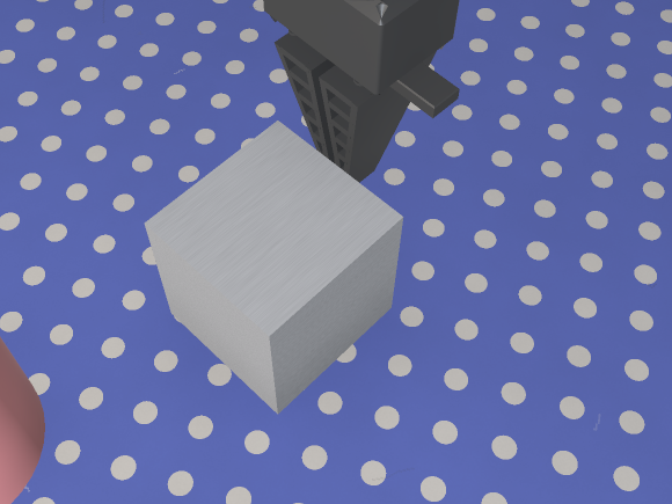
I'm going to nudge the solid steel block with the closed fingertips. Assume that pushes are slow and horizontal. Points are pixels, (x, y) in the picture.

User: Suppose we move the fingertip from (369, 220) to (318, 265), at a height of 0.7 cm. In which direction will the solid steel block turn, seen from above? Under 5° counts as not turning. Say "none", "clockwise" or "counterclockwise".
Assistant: none
